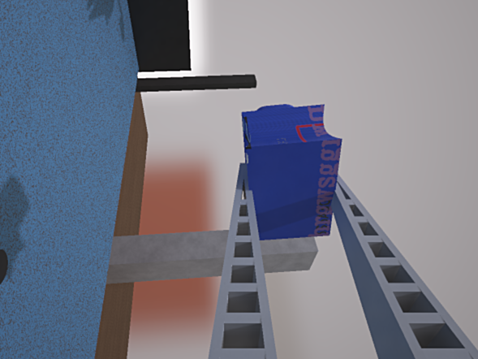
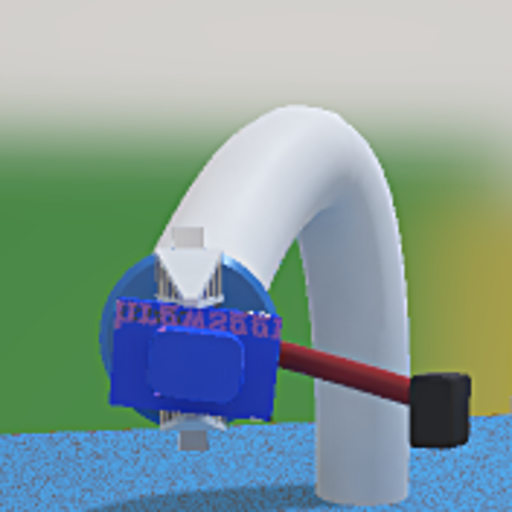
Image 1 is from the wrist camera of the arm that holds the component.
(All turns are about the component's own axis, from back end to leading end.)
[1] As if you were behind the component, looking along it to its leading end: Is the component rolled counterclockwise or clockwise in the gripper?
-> counterclockwise
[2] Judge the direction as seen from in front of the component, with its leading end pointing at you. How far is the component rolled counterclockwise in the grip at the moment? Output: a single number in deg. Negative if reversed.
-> -6.3
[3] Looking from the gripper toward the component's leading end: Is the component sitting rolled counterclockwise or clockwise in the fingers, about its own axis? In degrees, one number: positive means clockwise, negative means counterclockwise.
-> -6.3
